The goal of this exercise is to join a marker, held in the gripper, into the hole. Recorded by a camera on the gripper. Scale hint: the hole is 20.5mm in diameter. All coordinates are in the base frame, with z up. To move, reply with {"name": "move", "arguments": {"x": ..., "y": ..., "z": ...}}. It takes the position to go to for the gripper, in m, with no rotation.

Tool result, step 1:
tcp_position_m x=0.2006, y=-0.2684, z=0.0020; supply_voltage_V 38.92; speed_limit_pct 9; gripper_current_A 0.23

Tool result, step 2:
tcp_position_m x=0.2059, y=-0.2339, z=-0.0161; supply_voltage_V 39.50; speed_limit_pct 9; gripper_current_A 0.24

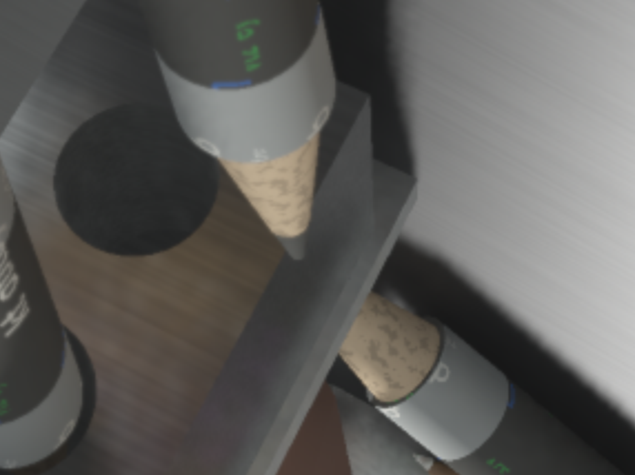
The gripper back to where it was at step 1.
{"name": "move", "arguments": {"x": 0.2006, "y": -0.2684, "z": 0.0020}}
